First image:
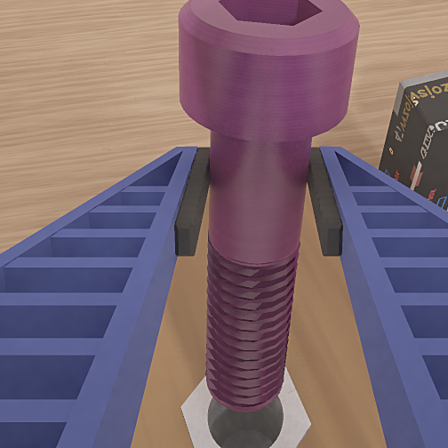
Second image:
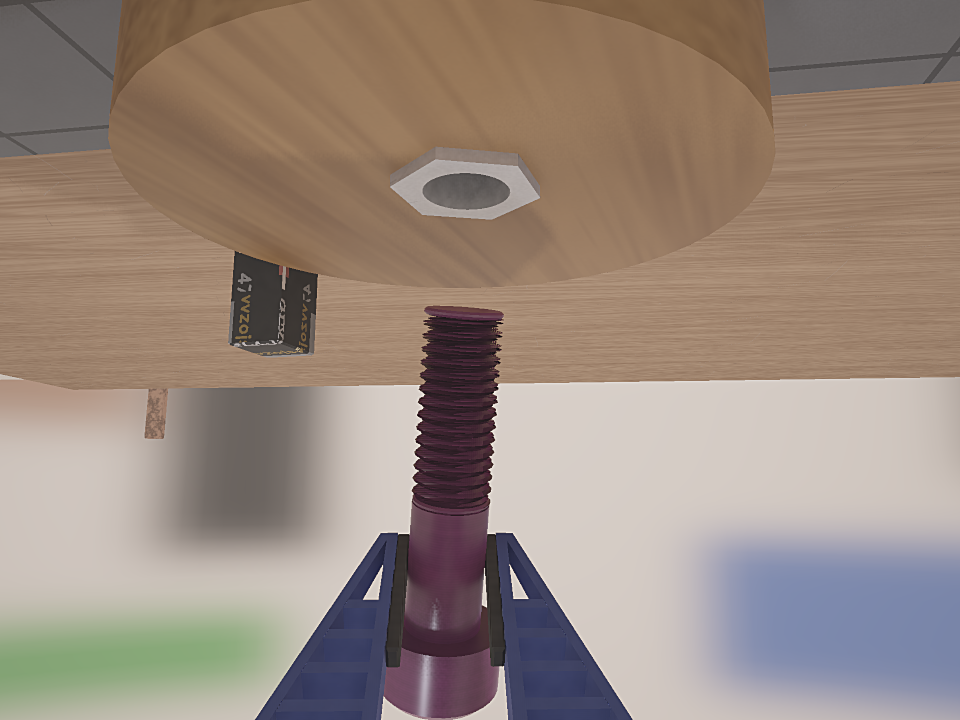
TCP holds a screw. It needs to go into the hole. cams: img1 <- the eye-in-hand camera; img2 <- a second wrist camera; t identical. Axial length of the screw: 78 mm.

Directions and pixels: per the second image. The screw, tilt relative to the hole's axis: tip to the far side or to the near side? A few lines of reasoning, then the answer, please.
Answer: If it were straight, the screw would be seen about 75° from end-on
It's seen about 94° from end-on
Its back end leans 94 - 75 = 19° to the far side, so its tip points to the near side
Answer: near side
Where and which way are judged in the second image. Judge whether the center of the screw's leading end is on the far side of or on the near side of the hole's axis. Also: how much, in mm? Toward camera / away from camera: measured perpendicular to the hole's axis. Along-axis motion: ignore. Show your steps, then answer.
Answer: The second image: tip at [464, 309], hole at [466, 192]
The first image: tip at [244, 378], hole at [245, 415]
Let g be the gap along the axis, d the offset away from the second image's camera, and s the offset to the right in the second image
s ≈ -0.2 mm
In the second image it looks 21.8 mm out along the axis: 0.91 g + 0.41 d = 21.8
In the first image it looks 6.7 mm out along the axis: 0.27 g + 0.96 d + 0.05 s = 6.7
Solving: g = 23.8 mm, d = 0.3 mm
Answer: far side, 0.3 mm
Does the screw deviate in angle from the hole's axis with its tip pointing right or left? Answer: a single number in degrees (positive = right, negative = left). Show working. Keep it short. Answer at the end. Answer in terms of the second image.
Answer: Tip at [464, 309]
50 mm back along its center line: [446, 557]
If it were straight, that would be at [462, 580]
The difference has a component of 16.6 px left
At about 5.27 px/mm, that's 16.6 / 5.27 = 3.1 mm
Its back end leans asin(3.1 / 50) = 4° that way, so its tip points right
Answer: 4
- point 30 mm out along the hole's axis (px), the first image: [242, 369]
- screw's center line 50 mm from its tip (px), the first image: [258, 175]
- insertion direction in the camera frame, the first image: [0.00, 0.64, 0.77]
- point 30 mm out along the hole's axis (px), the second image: [465, 340]
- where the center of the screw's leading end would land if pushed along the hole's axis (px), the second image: [465, 193]
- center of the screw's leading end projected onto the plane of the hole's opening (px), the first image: [246, 413]
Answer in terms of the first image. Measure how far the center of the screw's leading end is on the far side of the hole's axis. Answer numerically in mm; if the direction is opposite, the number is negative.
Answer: 0.3
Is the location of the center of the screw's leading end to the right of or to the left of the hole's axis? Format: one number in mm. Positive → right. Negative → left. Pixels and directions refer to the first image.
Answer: 0.2
